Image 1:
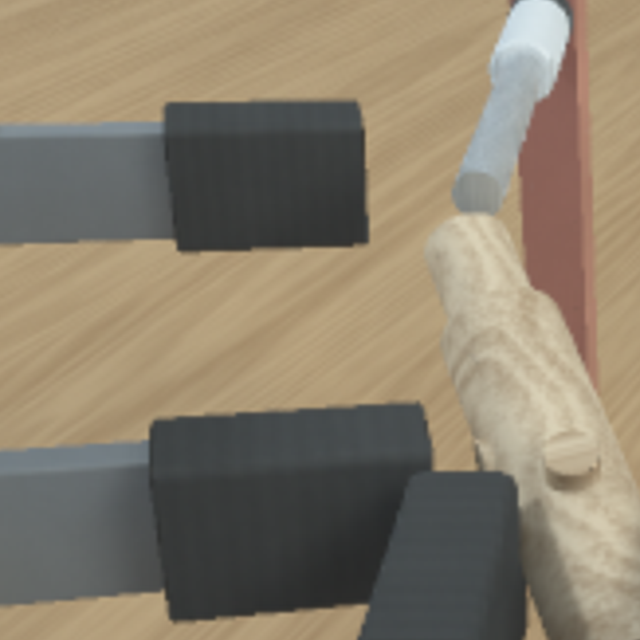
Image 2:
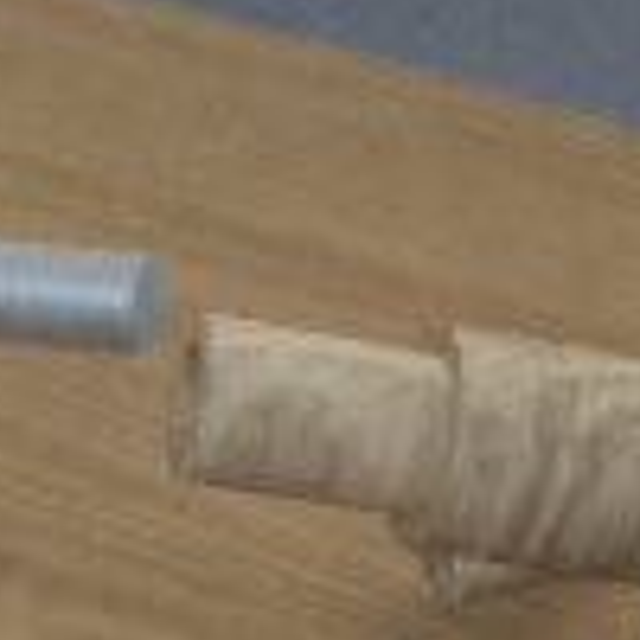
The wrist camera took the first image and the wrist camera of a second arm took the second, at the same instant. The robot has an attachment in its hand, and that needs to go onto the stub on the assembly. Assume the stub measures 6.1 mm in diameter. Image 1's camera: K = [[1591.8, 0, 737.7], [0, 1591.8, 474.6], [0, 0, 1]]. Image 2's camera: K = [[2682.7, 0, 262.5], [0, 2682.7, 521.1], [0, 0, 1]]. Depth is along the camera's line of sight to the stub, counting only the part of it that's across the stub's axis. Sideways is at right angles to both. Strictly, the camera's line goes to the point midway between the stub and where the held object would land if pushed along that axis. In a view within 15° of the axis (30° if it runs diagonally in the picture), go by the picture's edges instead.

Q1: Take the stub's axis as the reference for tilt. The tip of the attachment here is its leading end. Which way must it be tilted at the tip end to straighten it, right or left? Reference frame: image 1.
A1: right
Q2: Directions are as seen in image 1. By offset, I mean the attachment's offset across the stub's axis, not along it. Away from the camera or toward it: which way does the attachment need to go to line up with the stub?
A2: toward
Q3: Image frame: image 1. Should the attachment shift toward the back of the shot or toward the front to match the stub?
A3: Toward the front
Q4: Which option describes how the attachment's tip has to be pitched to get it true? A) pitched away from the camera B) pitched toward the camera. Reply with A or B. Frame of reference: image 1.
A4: A
